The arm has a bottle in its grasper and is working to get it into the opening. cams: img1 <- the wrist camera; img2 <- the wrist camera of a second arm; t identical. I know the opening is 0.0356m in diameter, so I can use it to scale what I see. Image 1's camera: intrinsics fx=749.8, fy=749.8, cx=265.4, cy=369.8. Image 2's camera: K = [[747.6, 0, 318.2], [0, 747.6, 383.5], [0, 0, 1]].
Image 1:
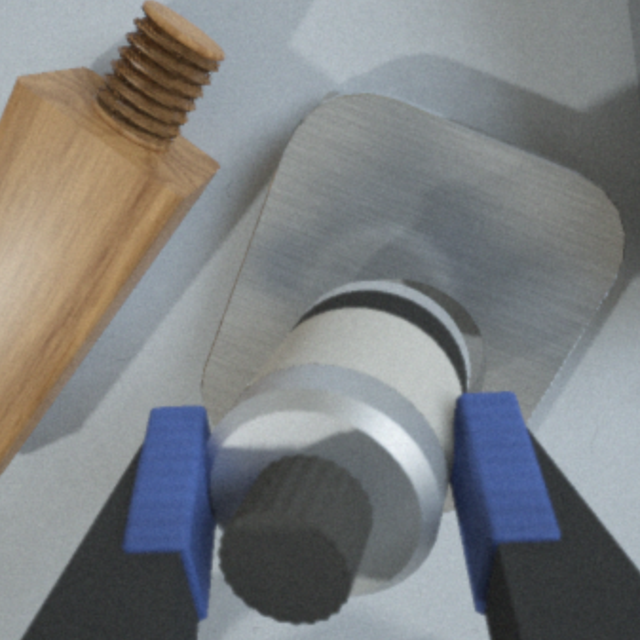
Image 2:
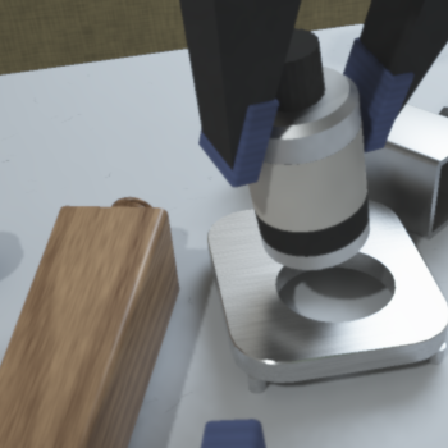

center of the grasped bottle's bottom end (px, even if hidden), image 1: (379, 362)
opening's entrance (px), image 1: (391, 367)
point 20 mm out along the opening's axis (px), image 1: (391, 415)
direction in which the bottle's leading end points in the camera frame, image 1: [0.32, -0.41, 0.85]
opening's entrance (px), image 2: (335, 283)
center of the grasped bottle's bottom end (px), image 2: (316, 237)
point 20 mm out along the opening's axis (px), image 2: (337, 224)
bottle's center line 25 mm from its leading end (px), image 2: (304, 163)
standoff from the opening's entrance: 13.0 mm
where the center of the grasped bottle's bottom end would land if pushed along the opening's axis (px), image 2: (316, 274)
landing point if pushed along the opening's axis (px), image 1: (380, 334)
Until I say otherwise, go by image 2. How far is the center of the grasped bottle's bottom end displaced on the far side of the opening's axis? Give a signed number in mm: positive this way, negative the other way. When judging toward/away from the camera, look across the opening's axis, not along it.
4.0
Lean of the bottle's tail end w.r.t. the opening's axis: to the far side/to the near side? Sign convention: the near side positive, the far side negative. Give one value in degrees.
6
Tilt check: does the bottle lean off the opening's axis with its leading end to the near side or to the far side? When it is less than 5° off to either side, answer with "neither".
far side
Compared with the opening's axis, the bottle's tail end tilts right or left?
left
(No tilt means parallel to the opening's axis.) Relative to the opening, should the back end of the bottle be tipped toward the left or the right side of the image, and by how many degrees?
Toward the right side, 8 degrees
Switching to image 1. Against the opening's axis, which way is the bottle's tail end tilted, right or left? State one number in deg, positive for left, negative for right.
10
